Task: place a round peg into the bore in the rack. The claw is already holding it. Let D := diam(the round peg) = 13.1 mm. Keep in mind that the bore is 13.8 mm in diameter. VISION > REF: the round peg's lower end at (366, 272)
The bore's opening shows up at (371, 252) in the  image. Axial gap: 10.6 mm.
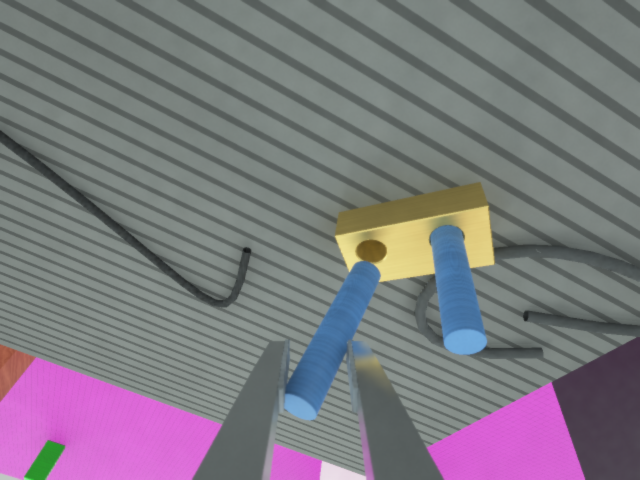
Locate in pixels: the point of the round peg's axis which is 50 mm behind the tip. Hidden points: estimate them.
(320, 362)
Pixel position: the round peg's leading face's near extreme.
(367, 261)
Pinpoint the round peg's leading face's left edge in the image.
(352, 269)
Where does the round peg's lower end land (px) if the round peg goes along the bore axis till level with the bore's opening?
(367, 256)
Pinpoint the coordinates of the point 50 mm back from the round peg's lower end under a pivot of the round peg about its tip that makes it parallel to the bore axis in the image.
(359, 372)
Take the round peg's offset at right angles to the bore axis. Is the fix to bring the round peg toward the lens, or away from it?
Toward the lens, 3.0 mm.
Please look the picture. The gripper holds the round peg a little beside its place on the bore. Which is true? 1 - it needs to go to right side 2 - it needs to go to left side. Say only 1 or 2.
1
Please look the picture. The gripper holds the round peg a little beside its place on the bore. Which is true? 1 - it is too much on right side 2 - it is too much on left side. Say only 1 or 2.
2
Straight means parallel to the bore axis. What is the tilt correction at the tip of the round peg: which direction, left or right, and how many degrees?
Left, 16°
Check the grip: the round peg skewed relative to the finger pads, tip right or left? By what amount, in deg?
Right, 24°
